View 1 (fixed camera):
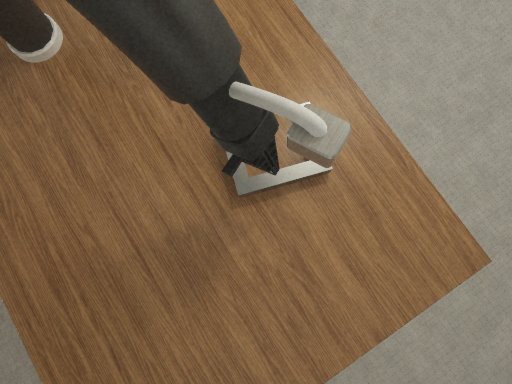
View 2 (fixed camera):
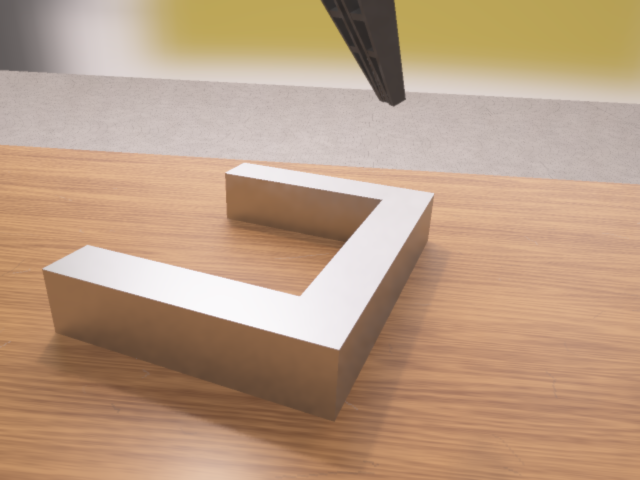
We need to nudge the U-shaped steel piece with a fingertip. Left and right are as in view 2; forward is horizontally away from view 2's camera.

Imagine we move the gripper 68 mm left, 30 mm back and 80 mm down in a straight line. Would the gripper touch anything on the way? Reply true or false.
true
